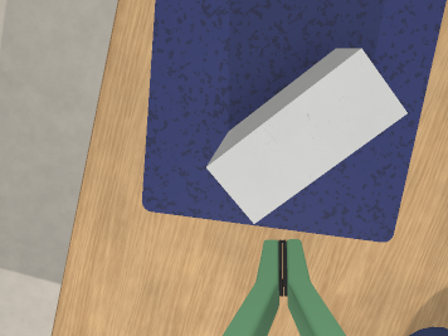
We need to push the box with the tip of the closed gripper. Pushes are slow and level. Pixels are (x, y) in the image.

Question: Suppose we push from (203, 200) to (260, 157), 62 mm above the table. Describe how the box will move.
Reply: It slides along with almost no turn.
